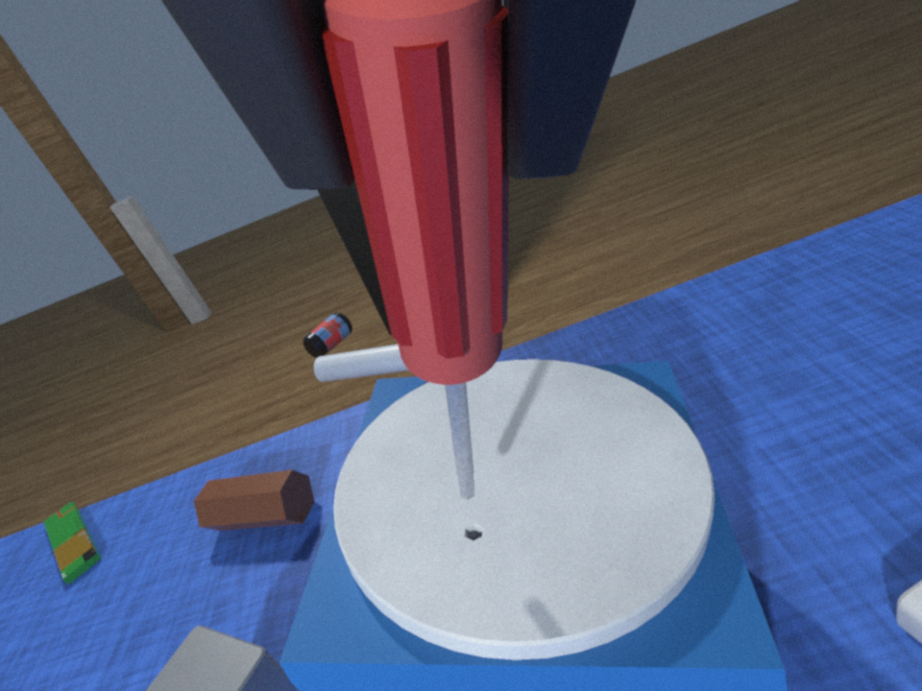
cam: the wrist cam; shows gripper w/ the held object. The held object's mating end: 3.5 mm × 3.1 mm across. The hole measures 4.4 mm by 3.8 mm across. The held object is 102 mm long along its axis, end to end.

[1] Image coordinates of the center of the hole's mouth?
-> (474,532)
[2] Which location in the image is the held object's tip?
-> (467,493)
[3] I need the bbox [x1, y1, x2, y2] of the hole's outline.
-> [465, 524, 482, 539]
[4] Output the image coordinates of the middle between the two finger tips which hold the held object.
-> (430,165)
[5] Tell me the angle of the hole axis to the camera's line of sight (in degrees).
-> 39 degrees
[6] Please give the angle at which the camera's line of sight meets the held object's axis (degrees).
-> 25 degrees
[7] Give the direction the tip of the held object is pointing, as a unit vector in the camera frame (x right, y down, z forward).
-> [0.06, 0.63, 0.77]
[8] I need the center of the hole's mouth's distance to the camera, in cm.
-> 13.7 cm
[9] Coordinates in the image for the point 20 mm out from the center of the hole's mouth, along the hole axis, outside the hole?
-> (461,469)
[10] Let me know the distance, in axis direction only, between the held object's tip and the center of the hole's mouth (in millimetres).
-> 12 mm
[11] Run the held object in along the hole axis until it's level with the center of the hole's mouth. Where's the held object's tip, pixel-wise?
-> (474,530)
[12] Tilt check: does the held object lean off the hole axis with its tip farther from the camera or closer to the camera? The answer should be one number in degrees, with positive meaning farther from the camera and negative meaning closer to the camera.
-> 18
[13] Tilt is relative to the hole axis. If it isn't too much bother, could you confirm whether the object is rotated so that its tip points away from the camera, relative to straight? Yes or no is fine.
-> Yes
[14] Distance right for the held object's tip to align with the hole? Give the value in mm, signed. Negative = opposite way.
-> 0
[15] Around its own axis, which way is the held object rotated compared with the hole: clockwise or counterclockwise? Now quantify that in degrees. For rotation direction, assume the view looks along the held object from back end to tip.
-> Counterclockwise, 3 degrees
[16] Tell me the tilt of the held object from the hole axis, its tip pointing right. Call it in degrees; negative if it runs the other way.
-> -2
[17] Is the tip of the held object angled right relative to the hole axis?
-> No
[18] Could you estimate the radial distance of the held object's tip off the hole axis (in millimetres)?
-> 0 mm
